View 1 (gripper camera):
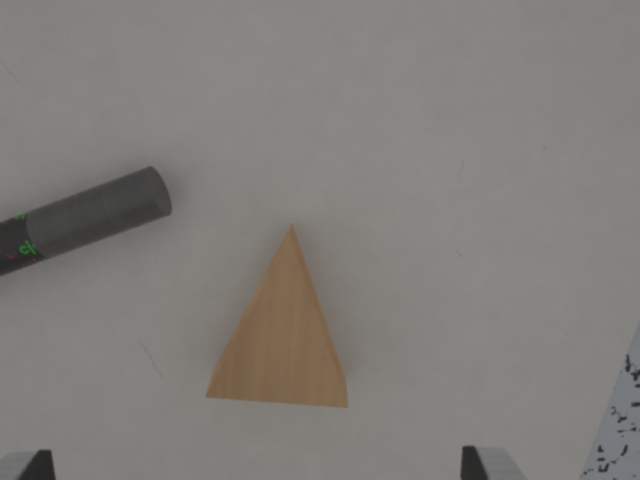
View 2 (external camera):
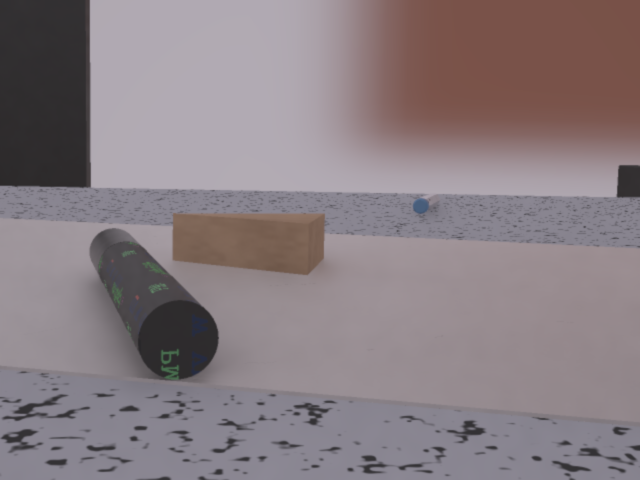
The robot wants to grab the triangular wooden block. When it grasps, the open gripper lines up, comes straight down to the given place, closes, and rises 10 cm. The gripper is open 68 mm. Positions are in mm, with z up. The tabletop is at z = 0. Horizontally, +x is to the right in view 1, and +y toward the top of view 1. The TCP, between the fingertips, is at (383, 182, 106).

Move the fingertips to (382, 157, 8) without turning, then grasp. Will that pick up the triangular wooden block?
Yes.

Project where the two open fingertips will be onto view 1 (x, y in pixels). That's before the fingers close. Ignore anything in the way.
(182, 340) and (387, 338)

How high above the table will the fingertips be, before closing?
8 mm
